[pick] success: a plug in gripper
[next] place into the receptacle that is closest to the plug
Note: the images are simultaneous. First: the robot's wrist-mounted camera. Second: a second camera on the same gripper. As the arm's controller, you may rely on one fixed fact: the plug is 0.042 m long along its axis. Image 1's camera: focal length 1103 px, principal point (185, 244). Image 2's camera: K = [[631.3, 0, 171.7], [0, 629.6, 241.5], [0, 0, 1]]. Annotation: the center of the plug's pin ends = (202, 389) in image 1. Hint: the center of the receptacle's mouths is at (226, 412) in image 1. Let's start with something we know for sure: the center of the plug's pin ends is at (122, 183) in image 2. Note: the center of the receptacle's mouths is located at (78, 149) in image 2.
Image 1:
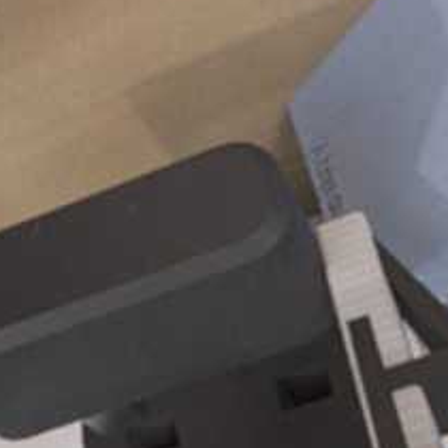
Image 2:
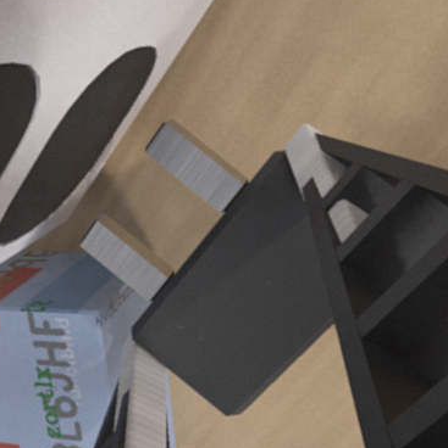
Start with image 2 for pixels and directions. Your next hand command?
It's lined up and straight, so guide it straight in.
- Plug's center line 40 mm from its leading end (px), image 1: (74, 263)
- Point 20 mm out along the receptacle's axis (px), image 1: (177, 364)
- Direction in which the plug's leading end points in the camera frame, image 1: [0.33, 0.42, 0.85]
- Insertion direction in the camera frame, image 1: [0.33, 0.42, 0.85]
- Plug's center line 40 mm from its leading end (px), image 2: (302, 328)
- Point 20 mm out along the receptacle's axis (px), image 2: (167, 221)
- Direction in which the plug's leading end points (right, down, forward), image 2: [-0.78, -0.63, 0.03]
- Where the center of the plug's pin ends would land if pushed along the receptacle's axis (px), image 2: (79, 148)
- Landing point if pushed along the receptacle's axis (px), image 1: (225, 411)
